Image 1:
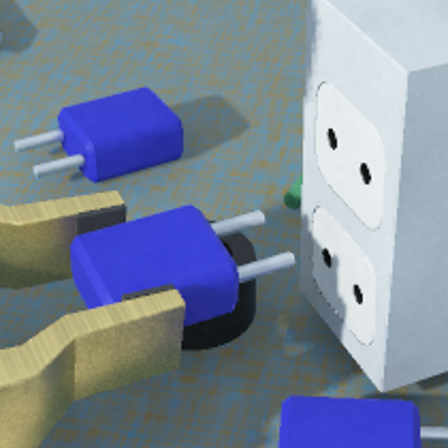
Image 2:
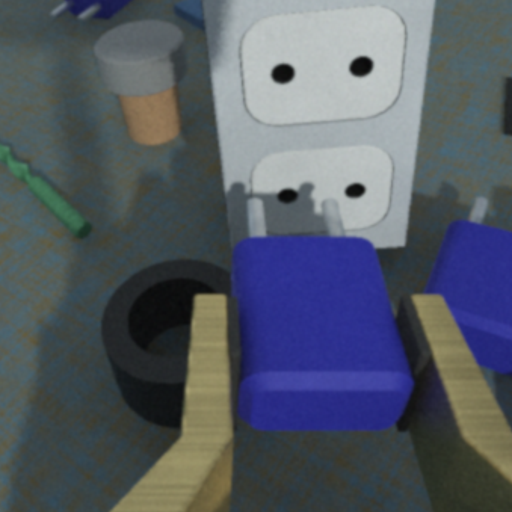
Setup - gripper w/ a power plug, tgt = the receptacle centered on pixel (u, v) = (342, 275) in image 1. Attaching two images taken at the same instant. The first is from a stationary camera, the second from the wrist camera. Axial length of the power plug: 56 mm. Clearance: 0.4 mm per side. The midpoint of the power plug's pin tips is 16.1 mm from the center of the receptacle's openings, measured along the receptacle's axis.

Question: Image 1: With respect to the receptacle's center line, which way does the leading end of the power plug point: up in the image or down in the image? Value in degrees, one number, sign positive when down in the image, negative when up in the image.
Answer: -1
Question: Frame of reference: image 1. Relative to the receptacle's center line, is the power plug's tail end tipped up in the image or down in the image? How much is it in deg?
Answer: down, 1°
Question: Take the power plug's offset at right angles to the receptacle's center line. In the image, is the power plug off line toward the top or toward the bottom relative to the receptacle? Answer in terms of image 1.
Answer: Toward the top
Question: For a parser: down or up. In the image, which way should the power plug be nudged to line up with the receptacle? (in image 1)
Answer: down
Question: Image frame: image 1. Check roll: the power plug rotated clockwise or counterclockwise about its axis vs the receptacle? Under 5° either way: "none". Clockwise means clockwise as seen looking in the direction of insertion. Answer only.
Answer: clockwise
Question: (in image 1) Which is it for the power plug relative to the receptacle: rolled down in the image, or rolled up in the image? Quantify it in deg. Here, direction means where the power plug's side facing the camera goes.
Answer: down, 7°
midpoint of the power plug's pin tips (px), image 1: (277, 237)
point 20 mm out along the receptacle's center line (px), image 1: (279, 293)
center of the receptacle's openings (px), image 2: (321, 193)
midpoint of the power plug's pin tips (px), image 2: (291, 203)
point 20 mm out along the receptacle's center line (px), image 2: (331, 244)
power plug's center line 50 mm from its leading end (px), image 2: (320, 381)
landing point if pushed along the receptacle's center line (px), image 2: (285, 163)
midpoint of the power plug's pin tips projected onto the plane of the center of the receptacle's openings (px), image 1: (328, 223)
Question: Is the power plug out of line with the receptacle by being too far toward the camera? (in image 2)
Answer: Yes
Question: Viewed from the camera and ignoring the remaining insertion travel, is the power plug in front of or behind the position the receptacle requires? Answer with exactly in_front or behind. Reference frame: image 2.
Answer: in_front
